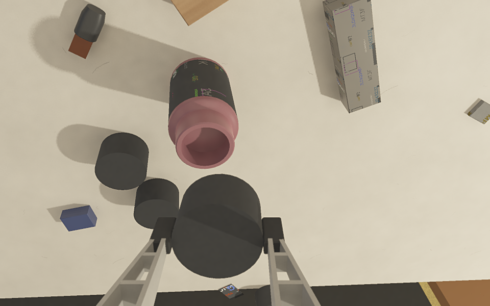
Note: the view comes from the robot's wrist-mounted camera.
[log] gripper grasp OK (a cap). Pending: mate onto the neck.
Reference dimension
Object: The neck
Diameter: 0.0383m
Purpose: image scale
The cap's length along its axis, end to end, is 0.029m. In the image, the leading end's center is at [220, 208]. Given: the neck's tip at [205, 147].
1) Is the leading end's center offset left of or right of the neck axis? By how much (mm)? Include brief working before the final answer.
Leading end at [220, 208], neck at [205, 147]
Gap along the axis ≈ 54.2 mm
Pushed straight on, it lands at [213, 146]
Its miss has a component of 8.2 px right
Scale that way ≈ 1.55 px/mm
Offset = 8.2 / 1.55 = 5.3 mm
Answer: right, 5.3 mm

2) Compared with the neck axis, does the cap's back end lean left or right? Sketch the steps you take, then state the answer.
Leading end at [220, 208]
20 mm back along its center line: [218, 231]
If it were straight, that would be at [224, 238]
The difference has a component of 5.1 px left
At about 2.06 px/mm, that's 5.1 / 2.06 = 2.5 mm
Its back end leans asin(2.5 / 20) = 7° that way, so its leading end points right
Answer: left

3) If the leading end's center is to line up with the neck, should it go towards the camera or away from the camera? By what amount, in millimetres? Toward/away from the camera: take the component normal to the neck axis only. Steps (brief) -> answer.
Leading end at [220, 208], neck at [205, 147]
Gap along the axis ≈ 54.2 mm
Pushed straight on, it lands at [213, 146]
Its miss has a component of 0.3 px away from the camera
Scale that way ≈ 1.22 px/mm
Offset = 0.3 / 1.22 = 0.2 mm
Answer: towards, 0.2 mm

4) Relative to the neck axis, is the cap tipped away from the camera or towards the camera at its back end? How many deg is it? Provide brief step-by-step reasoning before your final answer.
Leading end at [220, 208]
20 mm back along its center line: [218, 231]
If it were straight, that would be at [224, 238]
The difference has a component of 6.8 px towards the camera
At about 1.31 px/mm, that's 6.8 / 1.31 = 5.2 mm
Its back end leans asin(5.2 / 20) = 15° that way, so its leading end points away from the camera
Answer: towards, 15°

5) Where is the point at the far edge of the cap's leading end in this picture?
[222, 241]

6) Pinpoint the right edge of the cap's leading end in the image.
[260, 206]

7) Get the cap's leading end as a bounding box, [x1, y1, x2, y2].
[181, 173, 260, 241]

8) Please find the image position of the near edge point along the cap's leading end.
[218, 173]

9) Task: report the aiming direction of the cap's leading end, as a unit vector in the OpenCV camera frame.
[0.00, -0.41, 0.91]

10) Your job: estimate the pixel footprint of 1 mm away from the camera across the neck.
1.2
